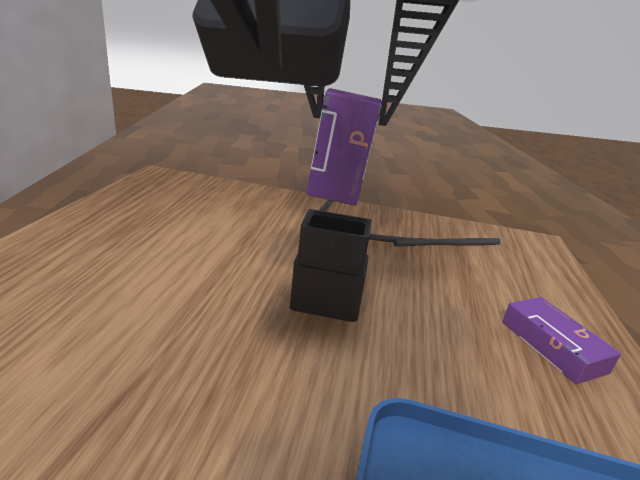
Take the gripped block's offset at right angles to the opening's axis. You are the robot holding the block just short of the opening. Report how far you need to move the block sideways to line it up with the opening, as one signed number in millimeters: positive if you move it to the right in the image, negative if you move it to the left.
+5.1 mm
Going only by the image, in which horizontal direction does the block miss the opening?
Leftward
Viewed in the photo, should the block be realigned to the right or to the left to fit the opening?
Right
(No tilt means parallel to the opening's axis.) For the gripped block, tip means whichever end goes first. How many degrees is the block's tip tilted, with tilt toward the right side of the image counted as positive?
-5°
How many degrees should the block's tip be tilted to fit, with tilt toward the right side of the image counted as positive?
5°
